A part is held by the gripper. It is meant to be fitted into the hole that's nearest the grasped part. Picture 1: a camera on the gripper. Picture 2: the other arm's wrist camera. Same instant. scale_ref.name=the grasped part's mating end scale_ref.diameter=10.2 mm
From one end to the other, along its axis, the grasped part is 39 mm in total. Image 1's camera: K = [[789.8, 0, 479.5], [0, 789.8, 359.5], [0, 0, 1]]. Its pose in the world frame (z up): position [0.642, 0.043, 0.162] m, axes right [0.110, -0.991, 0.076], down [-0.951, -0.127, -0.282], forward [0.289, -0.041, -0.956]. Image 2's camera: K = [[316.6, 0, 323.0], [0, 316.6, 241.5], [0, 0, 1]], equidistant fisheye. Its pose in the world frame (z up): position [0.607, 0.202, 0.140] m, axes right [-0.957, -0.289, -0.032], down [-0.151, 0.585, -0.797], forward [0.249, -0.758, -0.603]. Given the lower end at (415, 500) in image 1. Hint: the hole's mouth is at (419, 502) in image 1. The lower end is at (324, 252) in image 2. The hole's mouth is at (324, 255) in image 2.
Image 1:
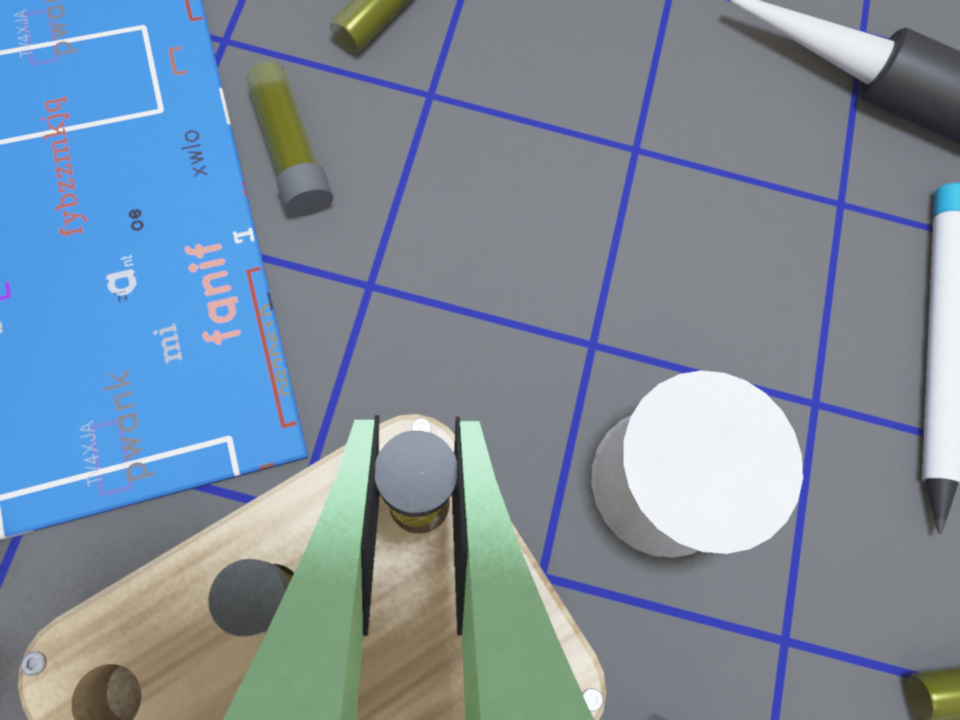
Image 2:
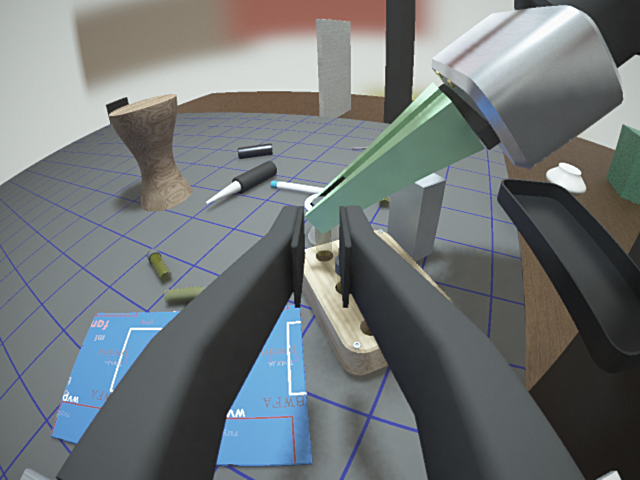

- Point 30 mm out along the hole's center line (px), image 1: (420, 482)
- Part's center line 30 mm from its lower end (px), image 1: (416, 478)
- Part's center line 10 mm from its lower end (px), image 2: (323, 239)
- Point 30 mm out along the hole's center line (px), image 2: (322, 218)
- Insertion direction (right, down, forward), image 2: [0.03, 0.80, 0.60]
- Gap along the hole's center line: 0.0039 m
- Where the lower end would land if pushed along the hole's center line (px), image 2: (324, 256)
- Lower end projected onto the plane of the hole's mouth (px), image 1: (415, 502)
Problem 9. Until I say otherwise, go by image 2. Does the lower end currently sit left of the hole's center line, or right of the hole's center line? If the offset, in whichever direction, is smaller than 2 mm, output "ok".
ok
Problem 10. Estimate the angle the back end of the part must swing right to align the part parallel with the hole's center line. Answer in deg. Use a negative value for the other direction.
-0.1
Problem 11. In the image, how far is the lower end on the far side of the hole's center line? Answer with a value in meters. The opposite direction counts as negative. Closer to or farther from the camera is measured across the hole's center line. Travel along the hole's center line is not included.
-0.0007
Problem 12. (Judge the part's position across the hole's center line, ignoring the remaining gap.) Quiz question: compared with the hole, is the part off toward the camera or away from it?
Toward it
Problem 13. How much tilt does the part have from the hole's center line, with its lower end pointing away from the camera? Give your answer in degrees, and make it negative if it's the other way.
-0.2
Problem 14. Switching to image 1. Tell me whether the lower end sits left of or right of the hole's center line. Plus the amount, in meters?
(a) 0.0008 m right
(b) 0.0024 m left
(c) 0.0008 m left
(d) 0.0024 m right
c
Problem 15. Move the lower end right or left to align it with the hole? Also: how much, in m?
Right, 0.0008 m
